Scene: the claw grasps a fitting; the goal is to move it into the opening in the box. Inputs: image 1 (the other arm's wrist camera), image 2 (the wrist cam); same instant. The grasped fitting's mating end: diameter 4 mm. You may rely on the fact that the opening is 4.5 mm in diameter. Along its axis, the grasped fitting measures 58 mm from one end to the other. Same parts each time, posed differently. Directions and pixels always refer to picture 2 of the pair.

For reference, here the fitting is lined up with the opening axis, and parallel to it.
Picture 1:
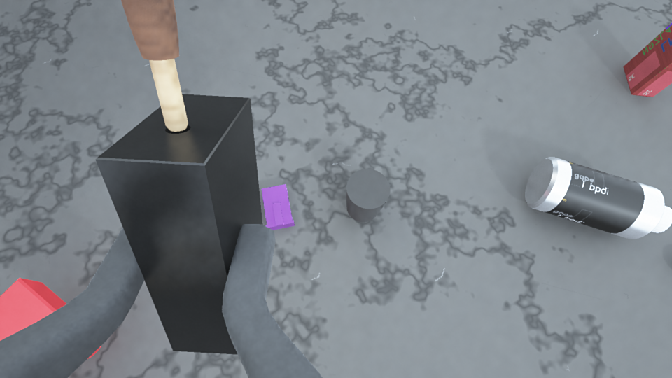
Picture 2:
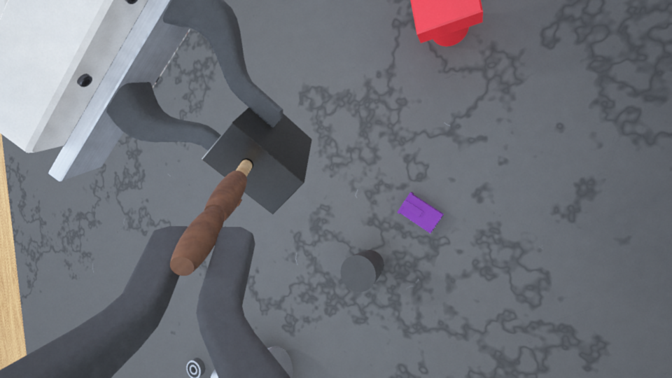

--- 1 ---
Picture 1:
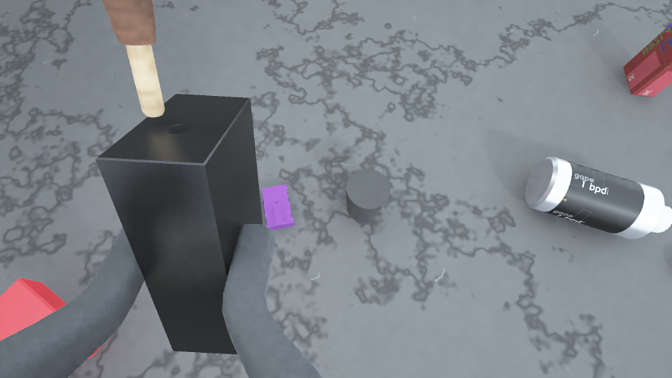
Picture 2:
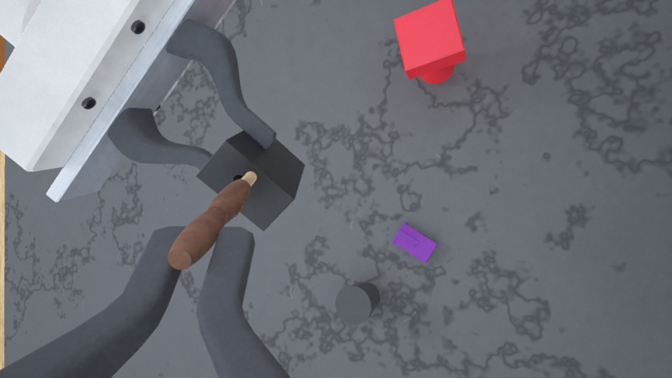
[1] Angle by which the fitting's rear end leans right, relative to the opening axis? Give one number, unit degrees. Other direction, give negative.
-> -2

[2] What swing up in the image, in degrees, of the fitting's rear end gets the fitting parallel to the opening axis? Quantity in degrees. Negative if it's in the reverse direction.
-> 1

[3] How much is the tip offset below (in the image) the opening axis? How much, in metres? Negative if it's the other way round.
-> -0.0022
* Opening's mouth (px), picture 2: (239, 180)
